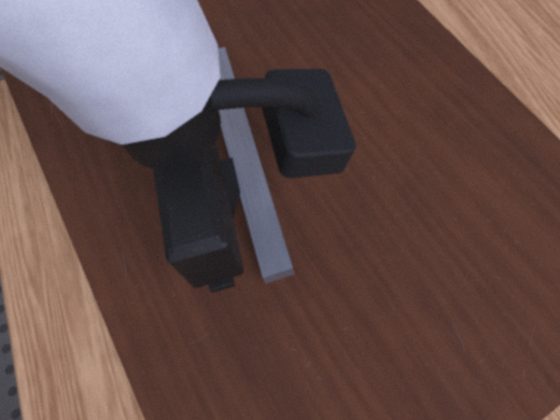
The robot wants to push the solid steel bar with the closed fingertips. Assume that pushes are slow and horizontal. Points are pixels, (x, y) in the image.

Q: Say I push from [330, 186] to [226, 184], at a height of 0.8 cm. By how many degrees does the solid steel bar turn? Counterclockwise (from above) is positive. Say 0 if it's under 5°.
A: -19
